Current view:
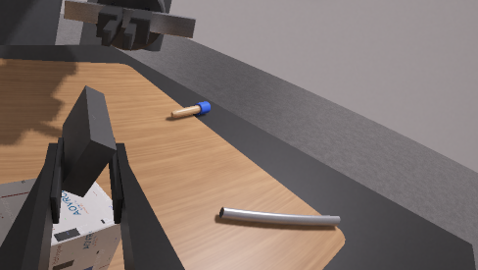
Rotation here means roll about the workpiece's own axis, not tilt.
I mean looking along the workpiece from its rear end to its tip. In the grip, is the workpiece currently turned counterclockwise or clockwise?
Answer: clockwise
